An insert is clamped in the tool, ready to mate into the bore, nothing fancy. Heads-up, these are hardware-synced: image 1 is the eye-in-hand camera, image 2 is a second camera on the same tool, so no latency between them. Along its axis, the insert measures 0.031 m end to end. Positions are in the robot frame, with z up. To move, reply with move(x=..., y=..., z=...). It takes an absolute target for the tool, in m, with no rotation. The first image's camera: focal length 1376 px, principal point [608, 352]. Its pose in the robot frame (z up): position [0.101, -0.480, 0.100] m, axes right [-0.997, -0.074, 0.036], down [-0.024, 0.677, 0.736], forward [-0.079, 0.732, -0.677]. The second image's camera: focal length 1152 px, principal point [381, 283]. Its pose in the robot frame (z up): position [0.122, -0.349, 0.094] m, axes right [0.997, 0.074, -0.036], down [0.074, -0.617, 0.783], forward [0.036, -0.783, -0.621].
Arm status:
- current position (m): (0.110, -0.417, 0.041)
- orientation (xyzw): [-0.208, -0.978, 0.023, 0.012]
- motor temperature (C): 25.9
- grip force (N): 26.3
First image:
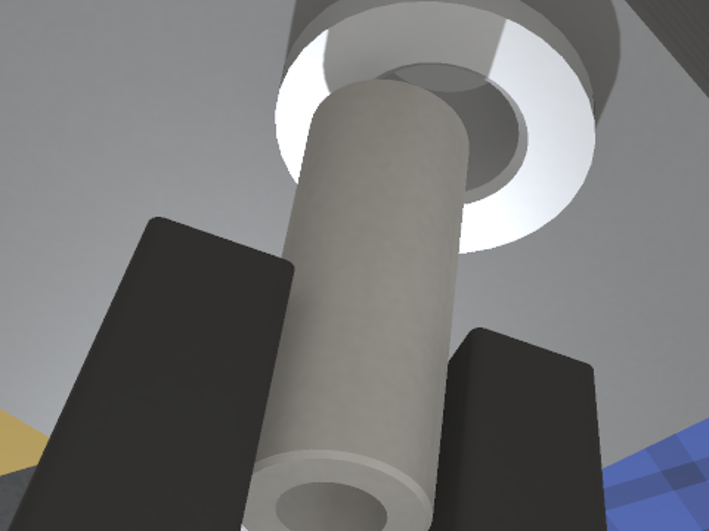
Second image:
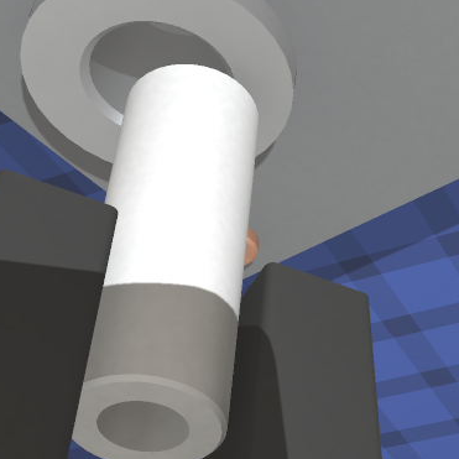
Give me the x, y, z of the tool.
(0.110, -0.417, 0.041)
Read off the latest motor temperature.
25.9 C
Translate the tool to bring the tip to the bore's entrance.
move(x=0.107, y=-0.416, z=0.039)
